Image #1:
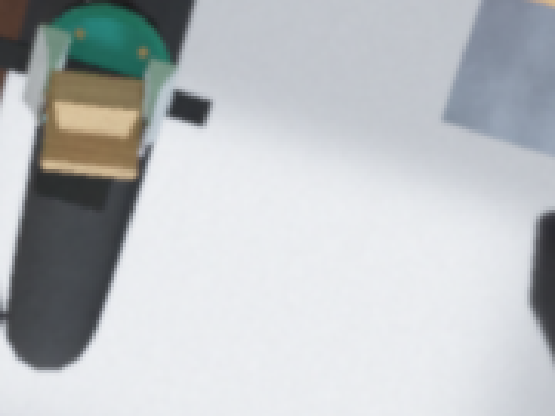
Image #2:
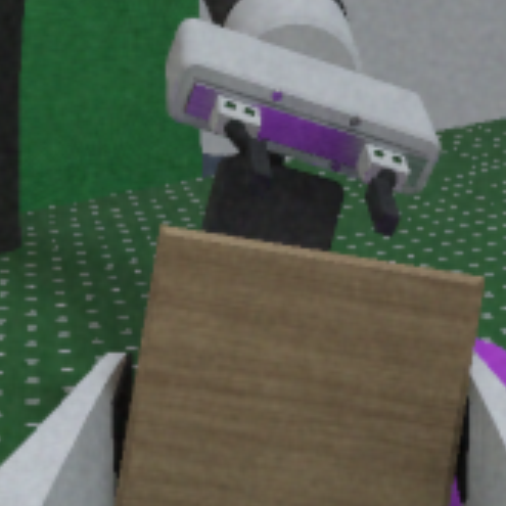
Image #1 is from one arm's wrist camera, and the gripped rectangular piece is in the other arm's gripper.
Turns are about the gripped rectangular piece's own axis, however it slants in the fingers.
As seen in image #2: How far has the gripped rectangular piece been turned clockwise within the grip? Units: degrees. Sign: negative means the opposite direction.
9
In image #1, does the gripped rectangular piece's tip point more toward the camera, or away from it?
toward
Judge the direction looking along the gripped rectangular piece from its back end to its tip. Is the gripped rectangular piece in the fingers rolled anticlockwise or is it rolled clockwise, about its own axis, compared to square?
clockwise
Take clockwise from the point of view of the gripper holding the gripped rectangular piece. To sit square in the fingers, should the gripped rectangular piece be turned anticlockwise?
yes
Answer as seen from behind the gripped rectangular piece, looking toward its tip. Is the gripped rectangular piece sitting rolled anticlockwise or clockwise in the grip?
clockwise
